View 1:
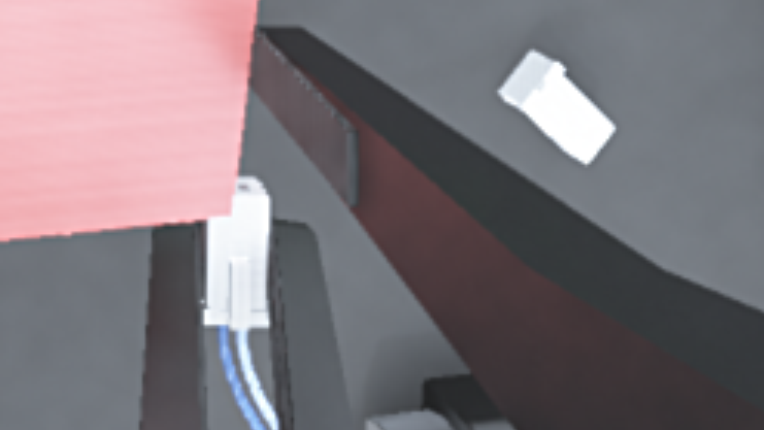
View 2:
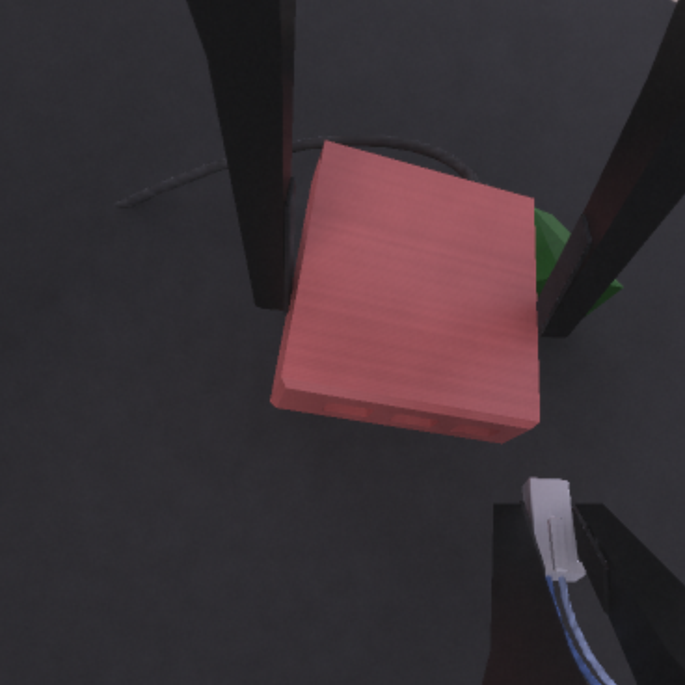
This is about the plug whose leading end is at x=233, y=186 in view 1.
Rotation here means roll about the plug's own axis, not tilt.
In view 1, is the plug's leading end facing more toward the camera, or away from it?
toward
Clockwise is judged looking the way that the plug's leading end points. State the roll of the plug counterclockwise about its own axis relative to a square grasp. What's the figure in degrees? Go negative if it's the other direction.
-12.1
